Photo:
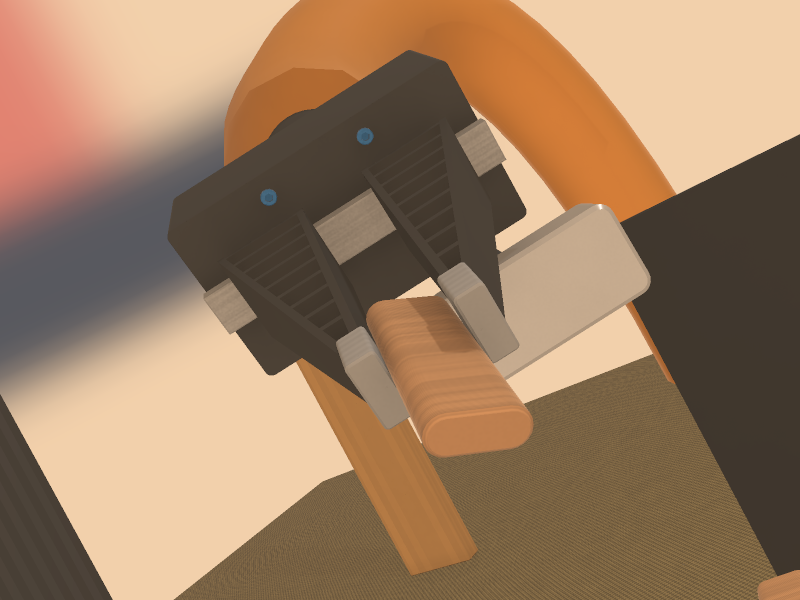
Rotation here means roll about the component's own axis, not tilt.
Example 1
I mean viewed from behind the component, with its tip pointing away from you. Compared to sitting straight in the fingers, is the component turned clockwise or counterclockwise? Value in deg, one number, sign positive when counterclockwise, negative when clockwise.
29
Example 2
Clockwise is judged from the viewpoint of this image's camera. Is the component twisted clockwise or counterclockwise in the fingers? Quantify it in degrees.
clockwise, 29 deg
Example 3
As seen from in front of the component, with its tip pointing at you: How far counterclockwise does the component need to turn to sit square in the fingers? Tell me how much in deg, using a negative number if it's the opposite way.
29
